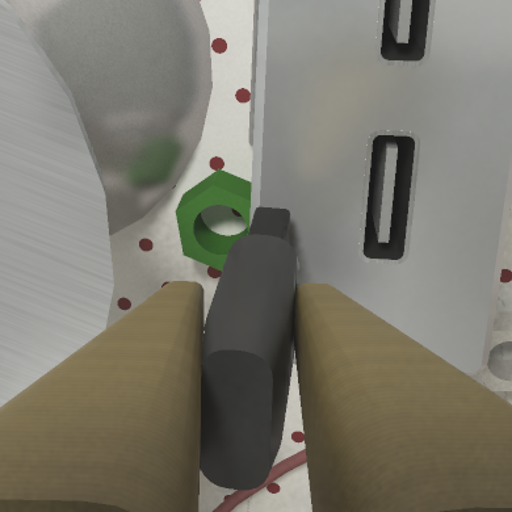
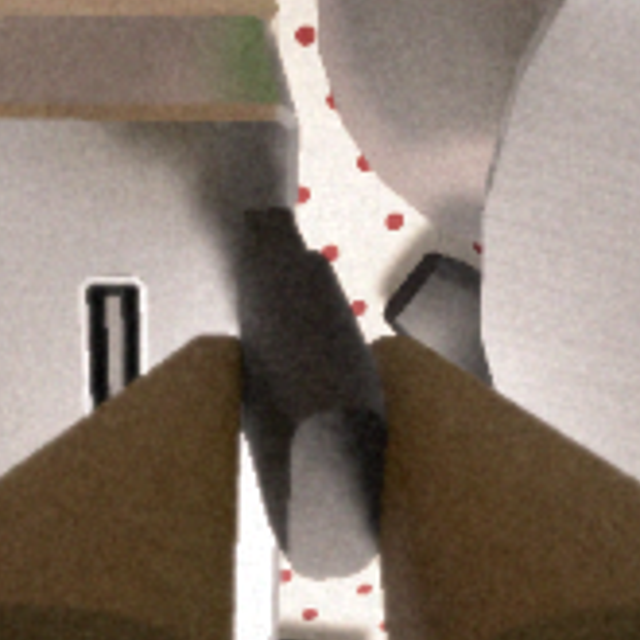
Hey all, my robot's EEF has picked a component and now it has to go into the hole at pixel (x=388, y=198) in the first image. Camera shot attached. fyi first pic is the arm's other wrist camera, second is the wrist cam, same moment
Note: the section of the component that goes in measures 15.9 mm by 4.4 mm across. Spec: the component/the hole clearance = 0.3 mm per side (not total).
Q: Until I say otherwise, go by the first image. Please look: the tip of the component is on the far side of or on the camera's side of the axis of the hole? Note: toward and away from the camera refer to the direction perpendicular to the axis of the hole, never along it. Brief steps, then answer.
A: The first image: tip at (270, 265), hole at (388, 198)
The second image: tip at (266, 286), hole at (115, 359)
Let g be the gap along the axis, d the offset away from the first image's camera, and s the offset to the right in the first image
s ≈ -15.3 mm
In the first image it looks 4.6 mm out along the axis: 0.42 g + 0.9 d + 0.15 s = 4.6
In the second image it looks -7.6 mm out along the axis: 0.52 g - 0.83 d + 0.21 s = -7.6
Solving: g = 2.2 mm, d = 6.6 mm
Final answer: far side

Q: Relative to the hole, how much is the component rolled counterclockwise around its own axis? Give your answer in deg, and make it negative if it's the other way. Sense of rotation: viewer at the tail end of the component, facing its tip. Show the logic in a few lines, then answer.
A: Across its tip, its midline runs from (253, 263) to (288, 266)
Matched to the hole, that would run from (253, 263) to (288, 267)
So it's rolled about 1° counterclockwise
Final answer: 1

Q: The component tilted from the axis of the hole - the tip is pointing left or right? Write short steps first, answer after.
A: Tip at (270, 265)
30 mm back along its center line: (237, 412)
If it were straight, that would be at (265, 417)
The difference has a component of 27.8 px left
At about 10.63 px/mm, that's 27.8 / 10.63 = 2.6 mm
Its tail end leans asin(2.6 / 30) = 5° that way, so its tip points right
Final answer: right

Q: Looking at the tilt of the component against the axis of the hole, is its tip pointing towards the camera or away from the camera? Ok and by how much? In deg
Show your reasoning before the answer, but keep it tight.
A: Tip at (270, 265)
30 mm back along its center line: (237, 412)
If it were straight, that would be at (265, 417)
The difference has a component of 6.0 px towards the camera
At about 9.06 px/mm, that's 6.0 / 9.06 = 0.7 mm
Its tail end leans asin(0.7 / 30) = 1° that way, so its tip points away from the camera
Final answer: 1 deg away

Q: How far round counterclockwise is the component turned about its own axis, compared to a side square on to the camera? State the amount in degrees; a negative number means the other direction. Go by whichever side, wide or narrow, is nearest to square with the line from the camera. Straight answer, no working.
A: 10
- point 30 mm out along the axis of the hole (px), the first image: (423, 331)
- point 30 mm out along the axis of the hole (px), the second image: (100, 564)
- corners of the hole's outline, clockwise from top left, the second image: (85, 281), (140, 282), (143, 431), (91, 430)
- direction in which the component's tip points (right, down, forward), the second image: [-0.15, -0.34, 0.93]
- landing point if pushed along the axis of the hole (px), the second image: (264, 275)
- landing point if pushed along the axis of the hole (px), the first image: (271, 257)

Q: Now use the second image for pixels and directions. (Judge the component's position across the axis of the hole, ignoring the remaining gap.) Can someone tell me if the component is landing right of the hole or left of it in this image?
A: It's landing right of it.
